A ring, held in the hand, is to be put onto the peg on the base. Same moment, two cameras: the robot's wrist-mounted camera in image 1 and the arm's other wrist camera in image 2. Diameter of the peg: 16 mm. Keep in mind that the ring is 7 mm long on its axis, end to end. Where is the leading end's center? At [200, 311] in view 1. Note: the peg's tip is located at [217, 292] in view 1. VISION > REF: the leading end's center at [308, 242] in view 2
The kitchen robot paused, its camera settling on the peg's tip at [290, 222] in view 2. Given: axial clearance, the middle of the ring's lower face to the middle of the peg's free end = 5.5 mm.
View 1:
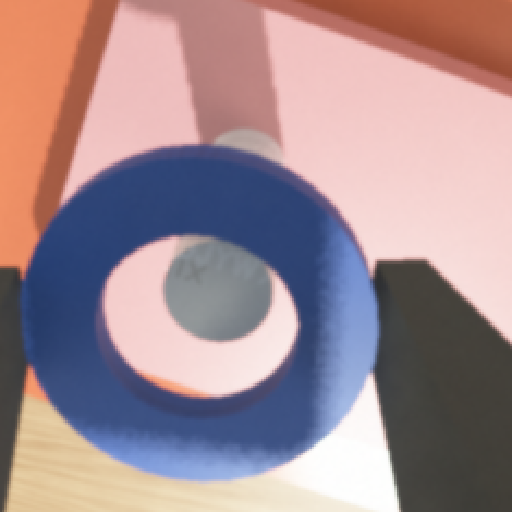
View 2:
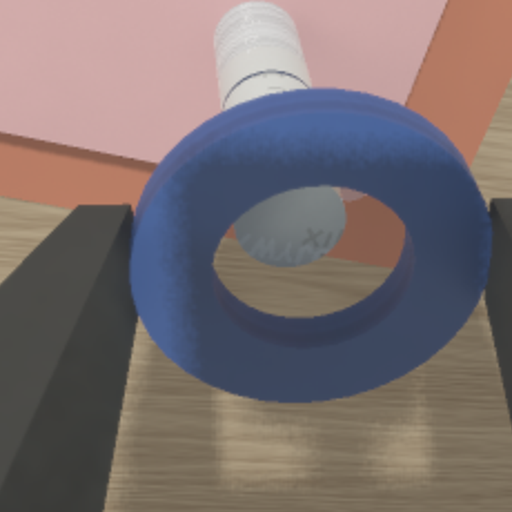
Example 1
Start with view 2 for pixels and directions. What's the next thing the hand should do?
It's lined up and straight, so push it straight on.
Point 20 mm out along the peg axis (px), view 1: [203, 357]
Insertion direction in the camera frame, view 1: [0.13, -0.36, 0.92]
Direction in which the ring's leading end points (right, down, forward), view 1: [0.12, -0.36, 0.93]
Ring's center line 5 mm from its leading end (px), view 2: [312, 264]
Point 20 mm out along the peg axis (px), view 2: [307, 313]
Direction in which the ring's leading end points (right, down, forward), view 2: [-0.11, -0.54, 0.83]
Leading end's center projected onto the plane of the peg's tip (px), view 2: [303, 219]
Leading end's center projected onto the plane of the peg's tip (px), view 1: [204, 294]
